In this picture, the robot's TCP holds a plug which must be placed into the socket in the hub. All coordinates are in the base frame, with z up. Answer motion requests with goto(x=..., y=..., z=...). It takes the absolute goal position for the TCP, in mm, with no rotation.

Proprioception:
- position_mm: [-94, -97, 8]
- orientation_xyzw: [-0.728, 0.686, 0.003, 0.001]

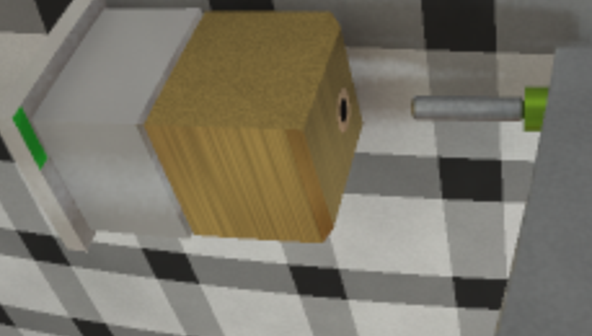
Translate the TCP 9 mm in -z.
goto(x=-94, y=-97, z=-1)
